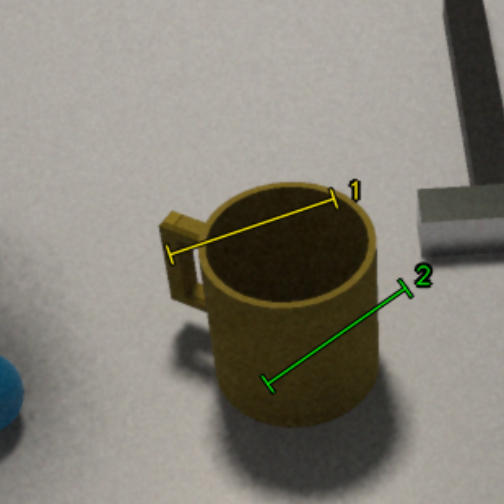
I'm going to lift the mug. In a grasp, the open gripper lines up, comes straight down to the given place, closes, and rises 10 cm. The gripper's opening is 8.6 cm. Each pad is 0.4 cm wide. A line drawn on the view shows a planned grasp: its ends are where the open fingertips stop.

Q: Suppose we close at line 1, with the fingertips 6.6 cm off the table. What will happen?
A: It's held firmly, and lifts cleanly.
